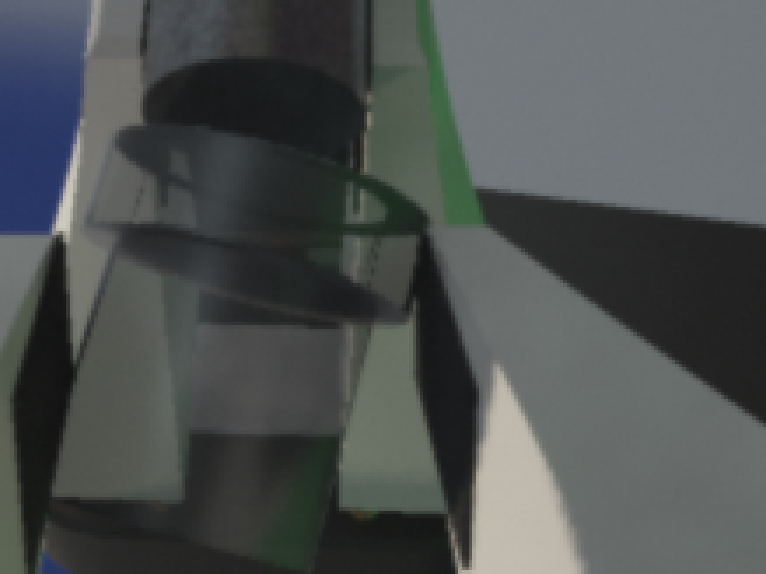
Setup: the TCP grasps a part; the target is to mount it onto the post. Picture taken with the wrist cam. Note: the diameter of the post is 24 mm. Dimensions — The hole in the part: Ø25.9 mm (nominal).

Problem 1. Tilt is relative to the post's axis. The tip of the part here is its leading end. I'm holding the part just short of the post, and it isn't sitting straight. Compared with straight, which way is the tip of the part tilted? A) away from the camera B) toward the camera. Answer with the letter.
B

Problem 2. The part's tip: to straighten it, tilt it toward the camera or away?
Away, by 13°.

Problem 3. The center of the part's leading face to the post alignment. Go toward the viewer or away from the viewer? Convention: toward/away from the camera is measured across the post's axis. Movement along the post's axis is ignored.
Toward

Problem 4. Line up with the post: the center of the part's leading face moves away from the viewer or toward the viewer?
Toward

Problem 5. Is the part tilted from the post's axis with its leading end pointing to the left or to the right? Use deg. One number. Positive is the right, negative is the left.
13

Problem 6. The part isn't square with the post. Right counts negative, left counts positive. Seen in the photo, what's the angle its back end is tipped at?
13°

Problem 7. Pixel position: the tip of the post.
(253, 116)

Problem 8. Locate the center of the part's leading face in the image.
(269, 184)

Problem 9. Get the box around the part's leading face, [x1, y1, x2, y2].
[109, 122, 433, 237]

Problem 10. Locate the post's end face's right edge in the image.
(365, 121)

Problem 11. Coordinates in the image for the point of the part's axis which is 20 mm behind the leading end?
(218, 366)

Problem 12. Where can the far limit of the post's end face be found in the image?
(251, 167)

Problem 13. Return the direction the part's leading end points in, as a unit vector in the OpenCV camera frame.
[0.27, -0.93, 0.24]

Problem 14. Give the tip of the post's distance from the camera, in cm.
15.0 cm

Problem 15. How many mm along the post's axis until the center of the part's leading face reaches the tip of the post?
6.2 mm

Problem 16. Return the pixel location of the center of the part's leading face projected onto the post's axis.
(250, 168)

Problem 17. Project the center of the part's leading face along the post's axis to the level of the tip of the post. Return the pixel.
(271, 132)

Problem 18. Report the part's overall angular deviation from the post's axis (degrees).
18
